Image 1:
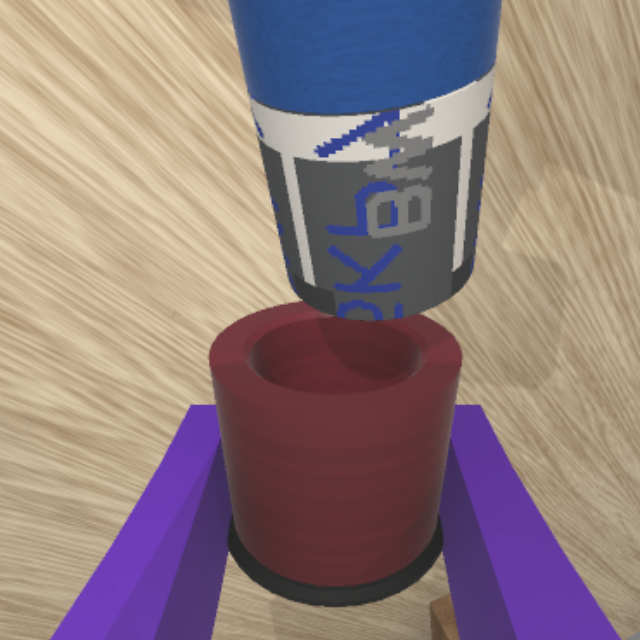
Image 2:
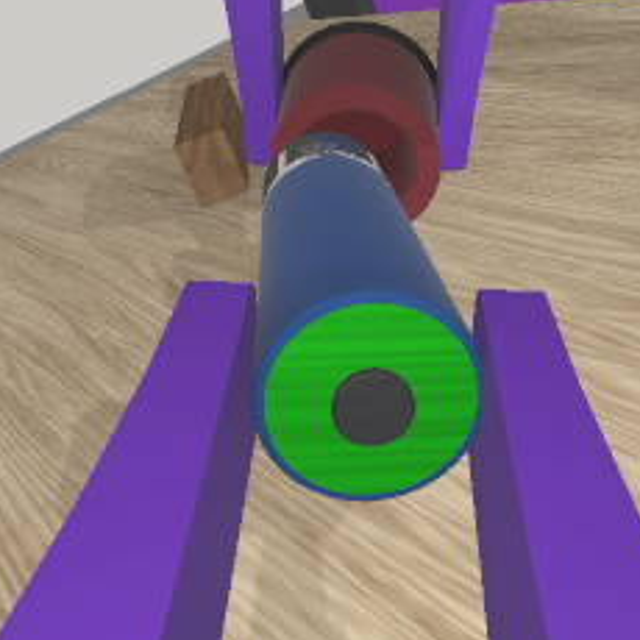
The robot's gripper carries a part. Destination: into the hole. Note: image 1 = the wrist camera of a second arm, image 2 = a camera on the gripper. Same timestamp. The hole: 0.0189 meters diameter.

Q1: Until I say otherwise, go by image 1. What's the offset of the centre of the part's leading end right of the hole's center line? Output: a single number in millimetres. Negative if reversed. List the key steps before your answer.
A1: Tip at x=379, y=264, hole at x=335, y=345
Gap along the axis ≈ 9.3 mm
Pushed straight in, it lands at x=375, y=348
Its miss has a component of 39.7 px right
Scale that way ≈ 9.09 px/mm
Offset = 39.7 / 9.09 = 4.4 mm
Answer: 4.4
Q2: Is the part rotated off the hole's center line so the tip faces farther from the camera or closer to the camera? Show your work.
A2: If it were straight, the part would be seen about 72° from end-on
It's seen about 56° from end-on
Its tail end leans 72 - 56 = 16° closer to the camera, so its tip points farther from the camera
Answer: farther
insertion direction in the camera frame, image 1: [0.00, 0.83, 0.57]
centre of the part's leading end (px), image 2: x=324, y=192
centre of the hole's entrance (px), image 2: x=355, y=167
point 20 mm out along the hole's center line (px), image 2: x=351, y=234
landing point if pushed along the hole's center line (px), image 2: x=328, y=163
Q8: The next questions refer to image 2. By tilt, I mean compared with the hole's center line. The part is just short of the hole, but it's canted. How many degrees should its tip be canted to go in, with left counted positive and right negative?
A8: -5°
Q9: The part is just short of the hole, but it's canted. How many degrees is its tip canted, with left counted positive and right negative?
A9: +5°
